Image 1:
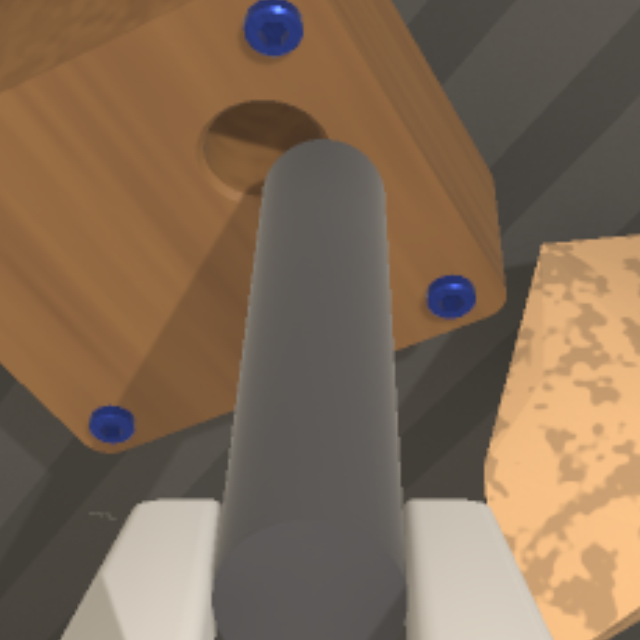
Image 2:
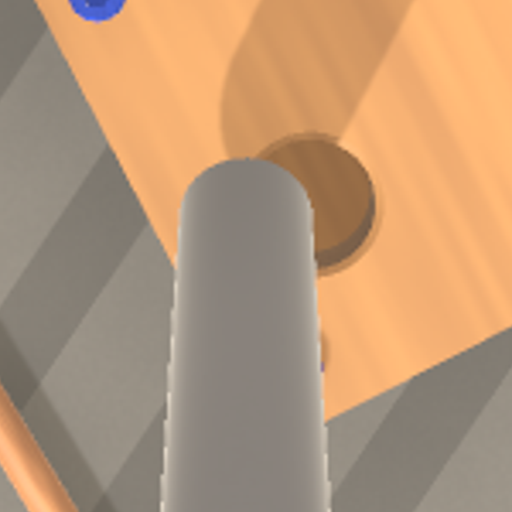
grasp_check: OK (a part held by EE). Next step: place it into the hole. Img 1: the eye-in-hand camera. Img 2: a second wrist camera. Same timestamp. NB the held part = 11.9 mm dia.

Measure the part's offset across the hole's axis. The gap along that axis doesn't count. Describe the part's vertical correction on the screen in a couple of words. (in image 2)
Move it up

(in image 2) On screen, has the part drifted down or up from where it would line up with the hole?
Down

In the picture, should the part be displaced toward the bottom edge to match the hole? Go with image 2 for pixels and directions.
No

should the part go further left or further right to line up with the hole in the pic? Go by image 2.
further right

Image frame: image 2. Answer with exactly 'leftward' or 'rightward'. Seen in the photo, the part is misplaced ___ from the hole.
leftward

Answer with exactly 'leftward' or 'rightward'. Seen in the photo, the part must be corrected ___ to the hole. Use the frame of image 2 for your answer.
rightward

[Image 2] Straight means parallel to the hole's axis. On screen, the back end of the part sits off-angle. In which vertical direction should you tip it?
Up

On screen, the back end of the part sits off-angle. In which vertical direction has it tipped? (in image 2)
Down

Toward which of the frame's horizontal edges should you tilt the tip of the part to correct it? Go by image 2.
Toward the bottom edge
